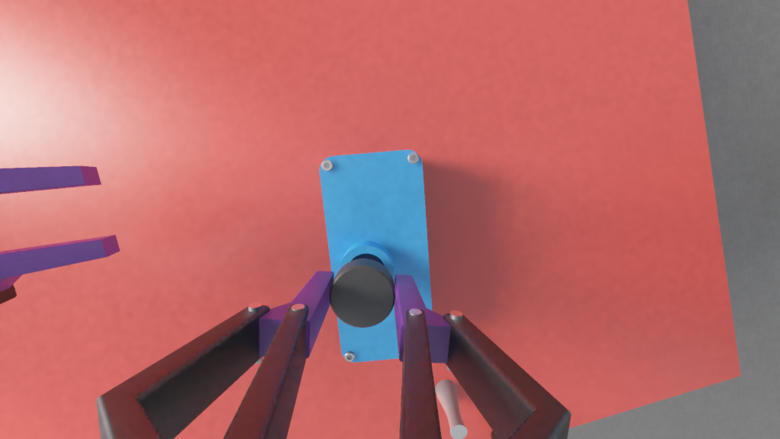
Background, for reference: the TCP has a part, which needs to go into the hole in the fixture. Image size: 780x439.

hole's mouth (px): (366, 272)
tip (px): (366, 272)
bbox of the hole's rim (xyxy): [346, 253, 385, 290]
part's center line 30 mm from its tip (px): (363, 292)
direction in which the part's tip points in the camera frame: [-0.03, -0.16, 0.99]
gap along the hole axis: 0.2 mm
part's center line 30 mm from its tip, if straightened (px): (363, 292)
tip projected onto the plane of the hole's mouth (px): (366, 272)
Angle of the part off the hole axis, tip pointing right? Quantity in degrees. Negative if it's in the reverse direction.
0.1
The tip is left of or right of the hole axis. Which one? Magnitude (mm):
0.0 mm
